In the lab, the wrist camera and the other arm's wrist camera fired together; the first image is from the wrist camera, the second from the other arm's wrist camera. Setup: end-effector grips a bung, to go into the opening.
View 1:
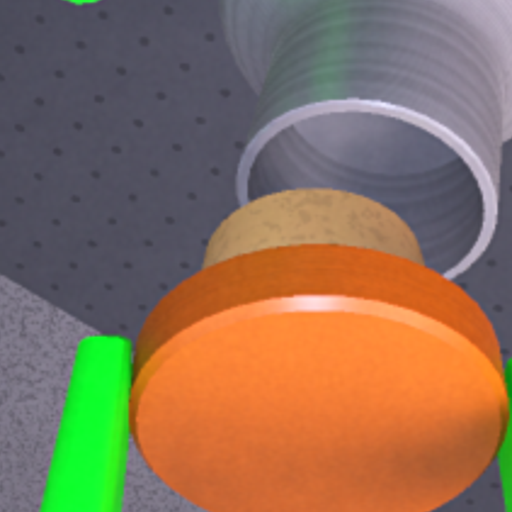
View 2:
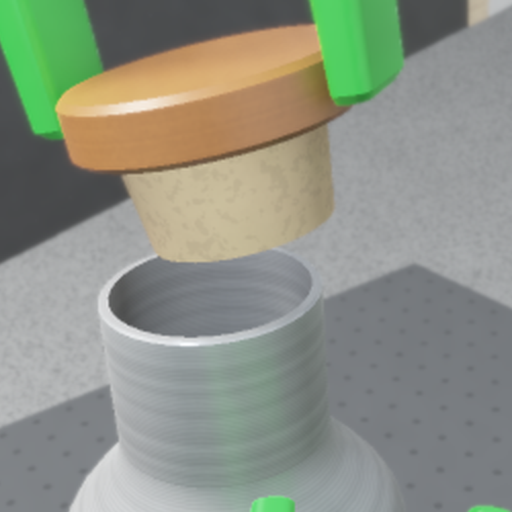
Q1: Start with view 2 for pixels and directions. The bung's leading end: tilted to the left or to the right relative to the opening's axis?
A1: right

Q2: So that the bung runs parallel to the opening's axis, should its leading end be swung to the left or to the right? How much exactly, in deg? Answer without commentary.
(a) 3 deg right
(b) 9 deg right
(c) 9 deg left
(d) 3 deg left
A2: c

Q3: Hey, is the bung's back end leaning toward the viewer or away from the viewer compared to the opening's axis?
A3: away

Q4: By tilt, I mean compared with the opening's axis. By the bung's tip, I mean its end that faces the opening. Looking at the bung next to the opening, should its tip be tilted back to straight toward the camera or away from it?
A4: Its tip should be tilted back away from the camera.
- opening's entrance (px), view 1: (363, 204)
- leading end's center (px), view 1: (312, 267)
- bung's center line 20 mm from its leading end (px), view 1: (316, 403)
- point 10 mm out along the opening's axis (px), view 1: (353, 261)
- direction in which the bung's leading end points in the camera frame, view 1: [0.03, -0.62, 0.79]
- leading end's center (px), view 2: (244, 224)
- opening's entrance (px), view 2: (210, 287)
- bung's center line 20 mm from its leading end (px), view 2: (209, 89)
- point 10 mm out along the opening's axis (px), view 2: (203, 224)
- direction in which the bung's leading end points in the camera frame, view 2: [0.22, 0.91, 0.35]
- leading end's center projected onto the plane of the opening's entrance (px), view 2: (249, 282)
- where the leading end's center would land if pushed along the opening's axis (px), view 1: (323, 215)
